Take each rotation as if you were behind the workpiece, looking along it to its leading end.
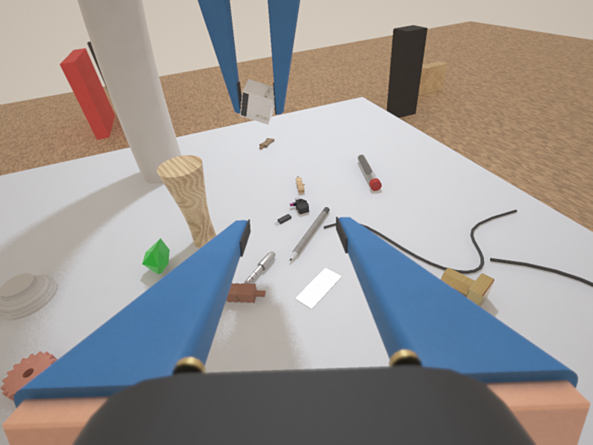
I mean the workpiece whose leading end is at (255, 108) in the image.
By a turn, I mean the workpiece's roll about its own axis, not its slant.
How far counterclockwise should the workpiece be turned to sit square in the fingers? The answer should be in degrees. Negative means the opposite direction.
-21
